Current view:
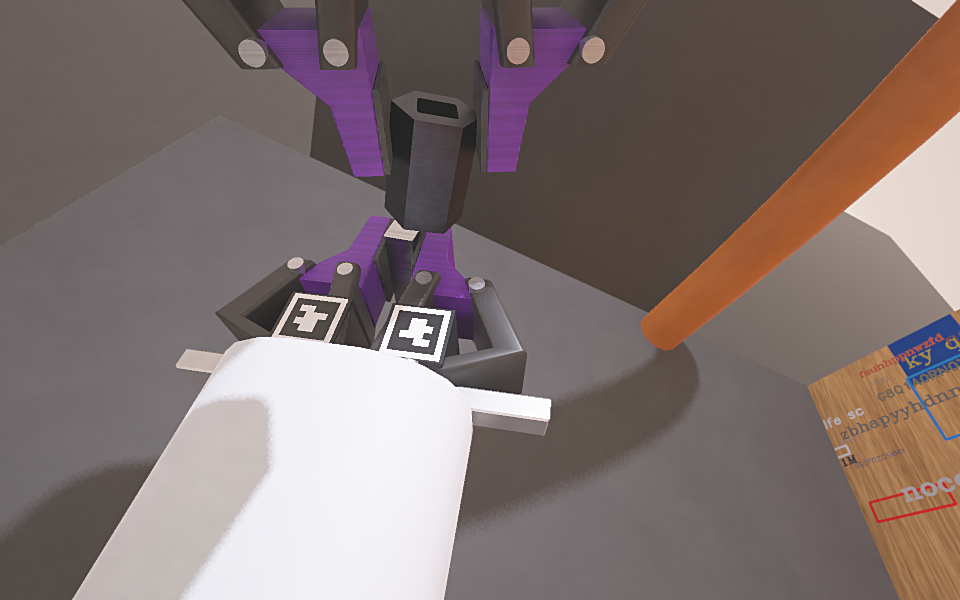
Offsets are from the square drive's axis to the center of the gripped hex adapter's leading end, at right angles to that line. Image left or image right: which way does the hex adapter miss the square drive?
Image right

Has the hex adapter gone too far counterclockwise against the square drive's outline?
Yes

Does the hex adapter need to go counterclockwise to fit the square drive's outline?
No

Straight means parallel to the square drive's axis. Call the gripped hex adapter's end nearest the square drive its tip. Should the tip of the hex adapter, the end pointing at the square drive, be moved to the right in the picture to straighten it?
Yes

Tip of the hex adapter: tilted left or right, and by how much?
Left by 10.9°

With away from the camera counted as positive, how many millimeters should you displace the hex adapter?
5 mm
